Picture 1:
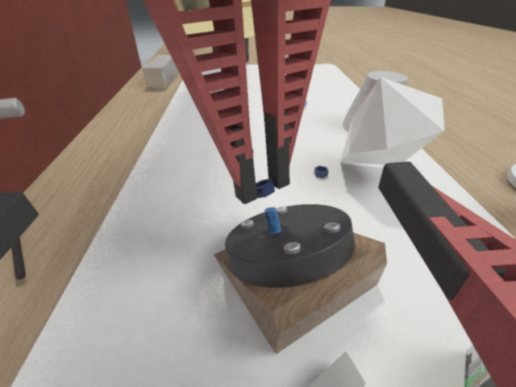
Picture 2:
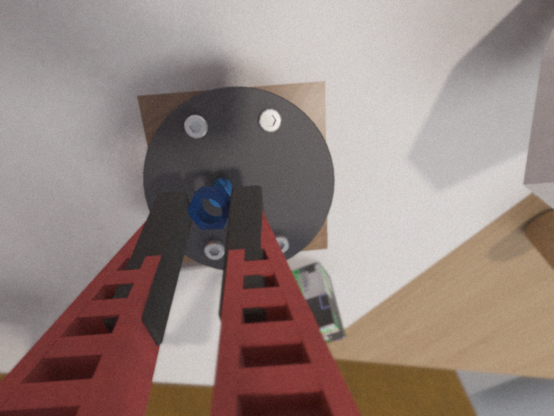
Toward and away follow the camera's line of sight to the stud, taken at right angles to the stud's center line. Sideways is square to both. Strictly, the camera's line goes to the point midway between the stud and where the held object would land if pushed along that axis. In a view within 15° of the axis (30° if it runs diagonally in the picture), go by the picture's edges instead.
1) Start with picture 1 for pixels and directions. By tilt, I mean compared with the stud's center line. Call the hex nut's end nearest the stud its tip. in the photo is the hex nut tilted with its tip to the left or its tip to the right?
right

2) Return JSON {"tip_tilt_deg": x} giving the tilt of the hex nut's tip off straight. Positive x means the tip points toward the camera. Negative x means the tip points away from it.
{"tip_tilt_deg": -5}

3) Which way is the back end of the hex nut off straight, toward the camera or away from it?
Toward the camera, by 5°.
